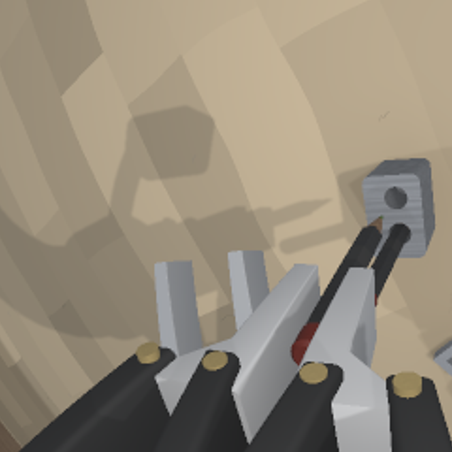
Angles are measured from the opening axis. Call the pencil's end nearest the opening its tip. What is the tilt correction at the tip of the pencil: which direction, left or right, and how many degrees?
Right, 2.5°
